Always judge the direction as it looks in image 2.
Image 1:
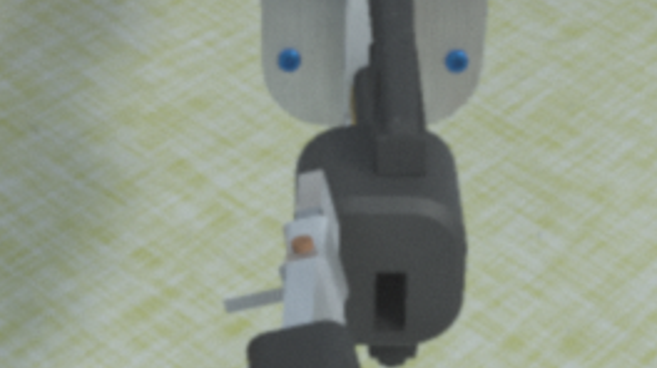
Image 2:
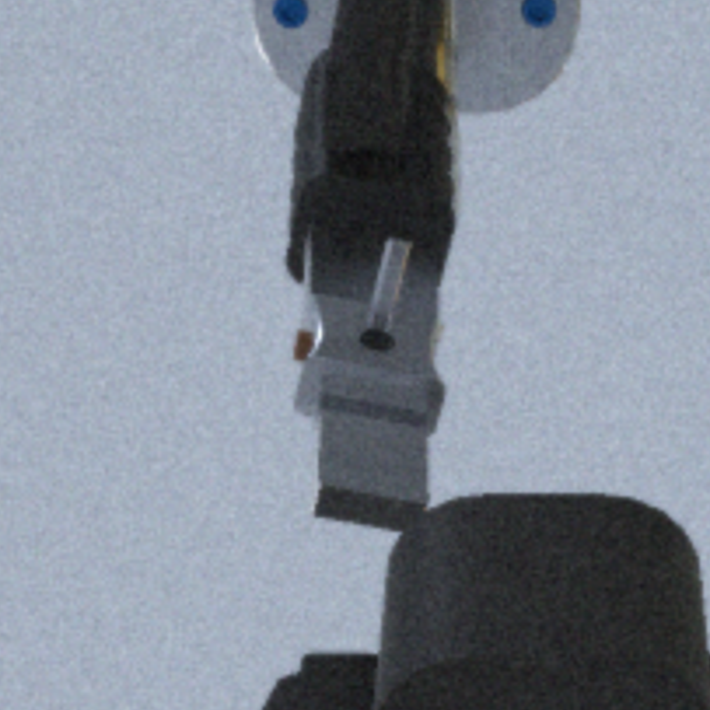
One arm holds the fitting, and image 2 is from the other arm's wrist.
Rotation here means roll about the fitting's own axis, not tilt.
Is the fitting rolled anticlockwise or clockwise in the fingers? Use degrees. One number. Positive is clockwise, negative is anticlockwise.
15
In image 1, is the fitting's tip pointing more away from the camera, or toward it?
away
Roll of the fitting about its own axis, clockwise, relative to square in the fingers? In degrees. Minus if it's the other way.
15
